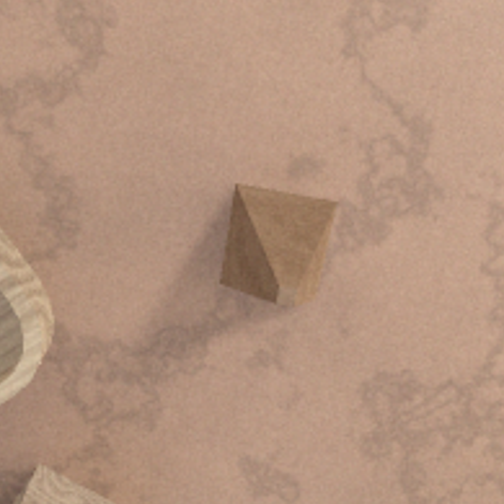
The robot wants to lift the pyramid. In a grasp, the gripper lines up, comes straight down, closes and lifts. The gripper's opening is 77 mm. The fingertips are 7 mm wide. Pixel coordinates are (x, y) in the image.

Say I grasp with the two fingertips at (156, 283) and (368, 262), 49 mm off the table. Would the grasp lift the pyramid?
Yes.
